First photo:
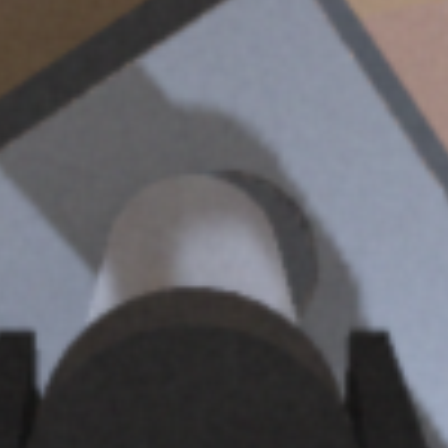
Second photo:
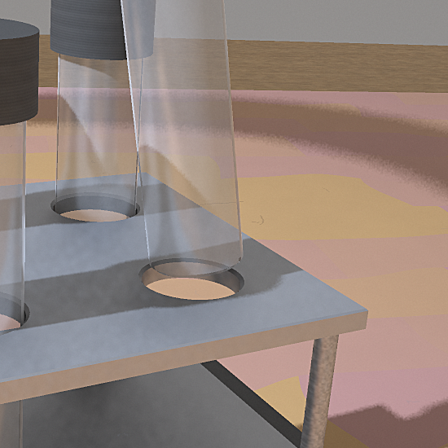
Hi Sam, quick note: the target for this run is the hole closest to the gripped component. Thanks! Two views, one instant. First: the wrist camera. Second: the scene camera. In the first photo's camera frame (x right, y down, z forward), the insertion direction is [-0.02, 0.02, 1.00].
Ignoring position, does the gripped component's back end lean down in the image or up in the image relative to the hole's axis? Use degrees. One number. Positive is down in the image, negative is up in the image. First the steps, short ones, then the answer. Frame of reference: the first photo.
Leading end at (192, 258)
50 mm back along its center line: (192, 349)
If it were straight, that would be at (203, 264)
The difference has a component of 85.1 px down in the image
At about 10.58 px/mm, that's 85.1 / 10.58 = 8.0 mm
Its back end leans asin(8.0 / 50) = 9° that way, so its leading end points up in the image
Answer: 9
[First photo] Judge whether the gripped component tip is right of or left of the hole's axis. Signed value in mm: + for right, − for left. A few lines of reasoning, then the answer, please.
Leading end at (192, 258), hole at (224, 263)
Gap along the axis ≈ 2.1 mm
Pushed straight in, it lands at (191, 258)
Its miss has a component of 33.0 px left
Scale that way ≈ 8.29 px/mm
Offset = 33.0 / 8.29 = 4.0 mm
Answer: -4.0
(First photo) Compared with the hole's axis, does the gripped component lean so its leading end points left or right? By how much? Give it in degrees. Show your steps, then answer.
Leading end at (192, 258)
50 mm back along its center line: (192, 349)
If it were straight, that would be at (203, 264)
The difference has a component of 10.6 px left
At about 10.57 px/mm, that's 10.6 / 10.57 = 1.0 mm
Its back end leans asin(1.0 / 50) = 1° that way, so its leading end points right
Answer: 1° right
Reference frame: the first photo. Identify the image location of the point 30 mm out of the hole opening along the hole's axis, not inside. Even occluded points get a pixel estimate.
(235, 267)
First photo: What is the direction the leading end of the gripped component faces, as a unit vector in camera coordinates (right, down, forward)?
[0.00, -0.14, 0.99]
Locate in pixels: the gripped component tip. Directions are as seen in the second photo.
(196, 262)
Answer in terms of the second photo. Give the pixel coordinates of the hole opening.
(191, 277)
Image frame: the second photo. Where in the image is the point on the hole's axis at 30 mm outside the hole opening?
(202, 142)
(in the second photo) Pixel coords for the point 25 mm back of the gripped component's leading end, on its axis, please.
(186, 150)
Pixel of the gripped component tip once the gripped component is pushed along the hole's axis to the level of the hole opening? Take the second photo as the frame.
(195, 271)
